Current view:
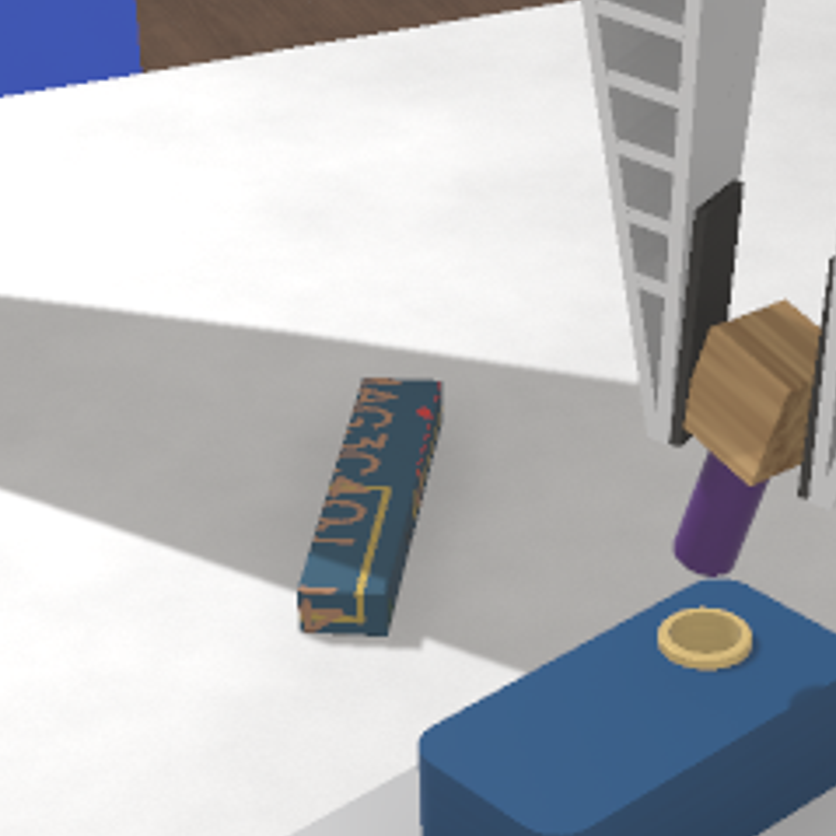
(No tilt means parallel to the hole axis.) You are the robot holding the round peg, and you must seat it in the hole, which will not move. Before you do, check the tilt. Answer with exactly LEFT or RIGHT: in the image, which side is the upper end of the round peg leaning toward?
RIGHT
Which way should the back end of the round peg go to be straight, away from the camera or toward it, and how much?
Away from the camera, 8 degrees.
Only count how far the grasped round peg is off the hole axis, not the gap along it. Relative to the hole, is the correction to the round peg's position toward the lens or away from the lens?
Away from the lens
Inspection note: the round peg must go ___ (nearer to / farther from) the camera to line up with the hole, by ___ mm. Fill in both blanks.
Farther from, 5.3 mm
